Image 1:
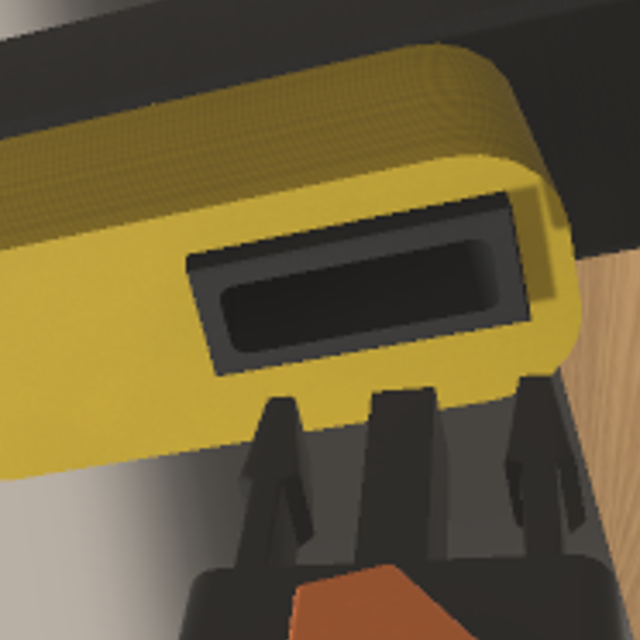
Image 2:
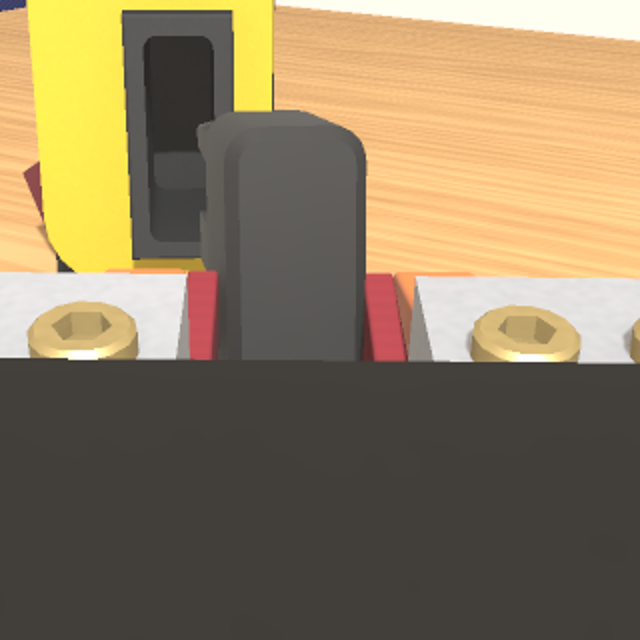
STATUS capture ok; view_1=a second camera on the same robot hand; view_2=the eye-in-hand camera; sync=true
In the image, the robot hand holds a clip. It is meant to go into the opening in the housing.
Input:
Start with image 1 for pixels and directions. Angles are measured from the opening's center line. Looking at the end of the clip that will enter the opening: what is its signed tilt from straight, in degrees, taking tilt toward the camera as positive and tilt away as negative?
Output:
-4.3°
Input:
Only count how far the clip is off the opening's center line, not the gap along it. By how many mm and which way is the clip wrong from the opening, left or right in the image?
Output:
2.4 mm right
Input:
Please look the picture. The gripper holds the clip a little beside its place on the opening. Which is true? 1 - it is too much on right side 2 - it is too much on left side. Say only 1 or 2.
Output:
1
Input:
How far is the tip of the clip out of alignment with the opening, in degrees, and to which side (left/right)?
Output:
8.9 degrees, right
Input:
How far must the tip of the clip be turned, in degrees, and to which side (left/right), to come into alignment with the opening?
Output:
8.9 degrees, left
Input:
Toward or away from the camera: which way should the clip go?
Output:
Away from the camera
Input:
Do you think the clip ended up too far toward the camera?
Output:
Yes
